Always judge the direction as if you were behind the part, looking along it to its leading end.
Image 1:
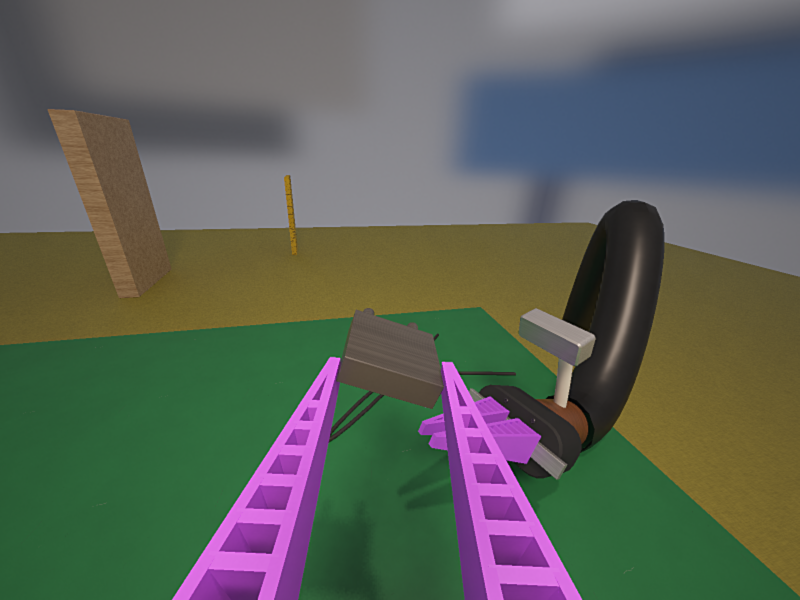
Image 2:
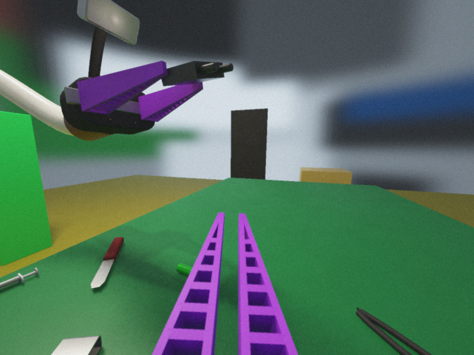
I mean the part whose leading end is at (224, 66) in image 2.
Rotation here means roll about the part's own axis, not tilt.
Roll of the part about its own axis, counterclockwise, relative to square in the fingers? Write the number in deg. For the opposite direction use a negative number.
-18
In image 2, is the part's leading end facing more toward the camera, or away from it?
Toward
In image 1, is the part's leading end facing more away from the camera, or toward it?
Away
